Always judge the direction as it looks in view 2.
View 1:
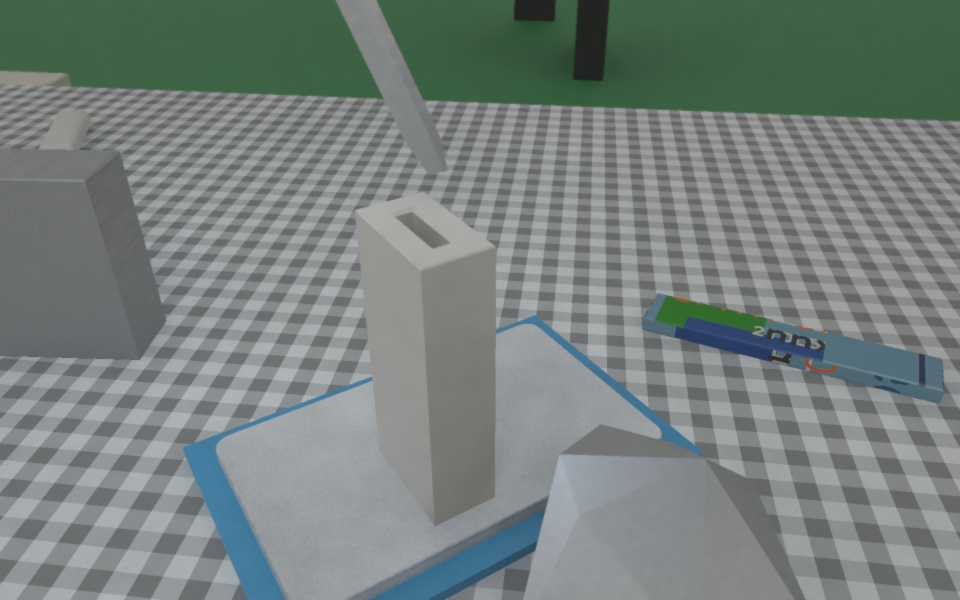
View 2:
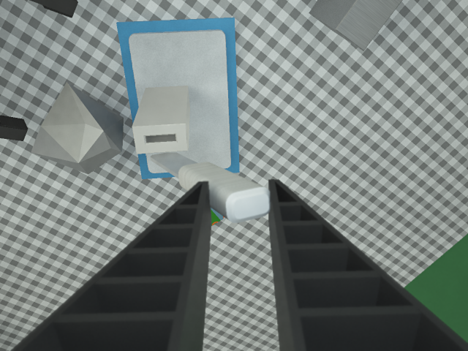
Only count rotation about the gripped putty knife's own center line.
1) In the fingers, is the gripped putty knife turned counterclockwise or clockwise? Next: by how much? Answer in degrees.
3 degrees counterclockwise

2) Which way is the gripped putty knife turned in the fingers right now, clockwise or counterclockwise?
counterclockwise
